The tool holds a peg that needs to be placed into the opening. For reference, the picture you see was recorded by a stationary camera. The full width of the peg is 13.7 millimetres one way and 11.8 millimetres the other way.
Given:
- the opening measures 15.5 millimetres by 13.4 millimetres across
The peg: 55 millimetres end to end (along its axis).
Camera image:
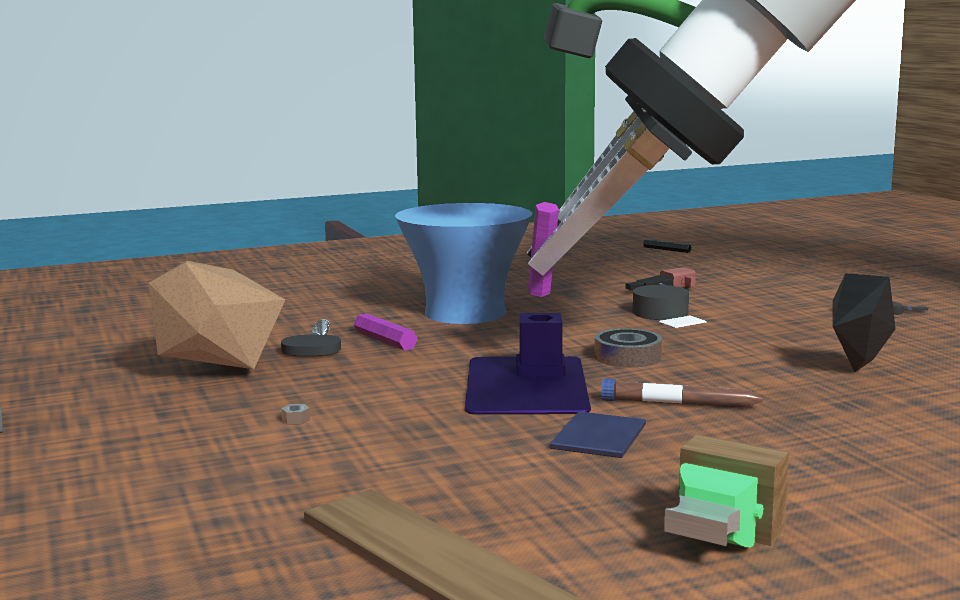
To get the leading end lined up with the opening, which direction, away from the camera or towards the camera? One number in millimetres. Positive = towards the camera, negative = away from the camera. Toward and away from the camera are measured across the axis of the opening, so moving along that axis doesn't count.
15
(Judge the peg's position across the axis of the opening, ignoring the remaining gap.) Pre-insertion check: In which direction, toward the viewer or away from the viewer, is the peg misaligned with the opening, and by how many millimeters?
Away from the viewer, 15 mm
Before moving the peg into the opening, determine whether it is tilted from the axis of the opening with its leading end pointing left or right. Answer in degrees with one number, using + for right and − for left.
-5
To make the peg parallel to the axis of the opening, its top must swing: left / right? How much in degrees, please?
left, 5°
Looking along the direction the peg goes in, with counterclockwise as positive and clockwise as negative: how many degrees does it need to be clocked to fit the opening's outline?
18°
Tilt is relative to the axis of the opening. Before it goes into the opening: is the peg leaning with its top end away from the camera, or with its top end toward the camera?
toward
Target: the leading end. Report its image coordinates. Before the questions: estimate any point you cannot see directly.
(538, 291)
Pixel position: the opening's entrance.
(540, 317)
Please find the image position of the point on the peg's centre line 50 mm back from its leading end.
(546, 215)
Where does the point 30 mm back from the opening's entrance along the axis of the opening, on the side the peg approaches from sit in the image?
(540, 267)
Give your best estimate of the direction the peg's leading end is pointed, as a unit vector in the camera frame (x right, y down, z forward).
[-0.06, 0.86, 0.50]
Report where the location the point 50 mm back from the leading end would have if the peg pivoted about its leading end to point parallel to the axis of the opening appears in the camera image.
(538, 207)
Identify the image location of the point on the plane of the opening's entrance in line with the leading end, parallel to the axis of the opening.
(538, 311)
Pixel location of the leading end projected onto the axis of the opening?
(540, 297)
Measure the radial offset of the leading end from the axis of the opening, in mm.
15 mm
